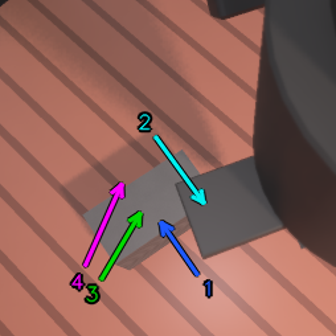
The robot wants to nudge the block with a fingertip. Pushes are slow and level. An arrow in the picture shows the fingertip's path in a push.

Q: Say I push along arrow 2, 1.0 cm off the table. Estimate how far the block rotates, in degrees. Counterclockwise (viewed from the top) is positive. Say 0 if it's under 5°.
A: -43
